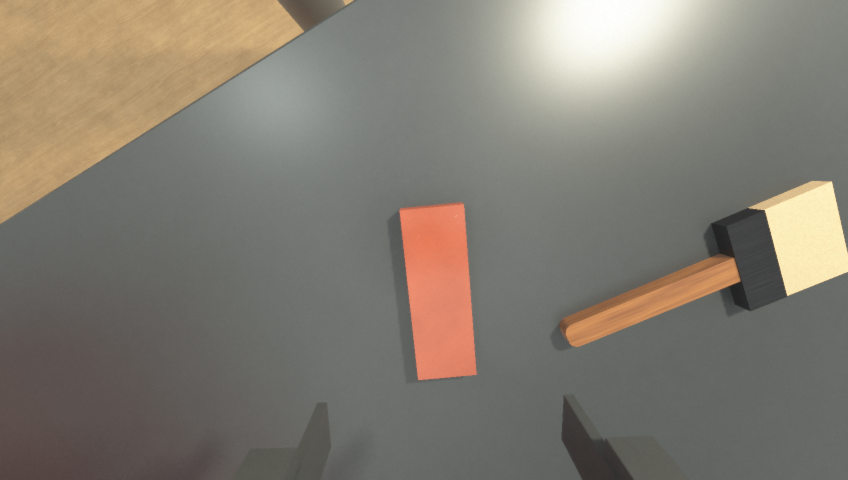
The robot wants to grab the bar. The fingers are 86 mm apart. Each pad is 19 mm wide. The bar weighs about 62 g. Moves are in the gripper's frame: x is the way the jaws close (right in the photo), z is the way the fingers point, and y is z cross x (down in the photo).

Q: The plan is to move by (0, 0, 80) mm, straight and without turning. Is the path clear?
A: Yes

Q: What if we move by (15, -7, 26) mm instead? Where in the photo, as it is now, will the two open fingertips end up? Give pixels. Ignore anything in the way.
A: (377, 365) and (574, 359)

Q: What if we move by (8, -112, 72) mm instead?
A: (363, 127) and (534, 122)
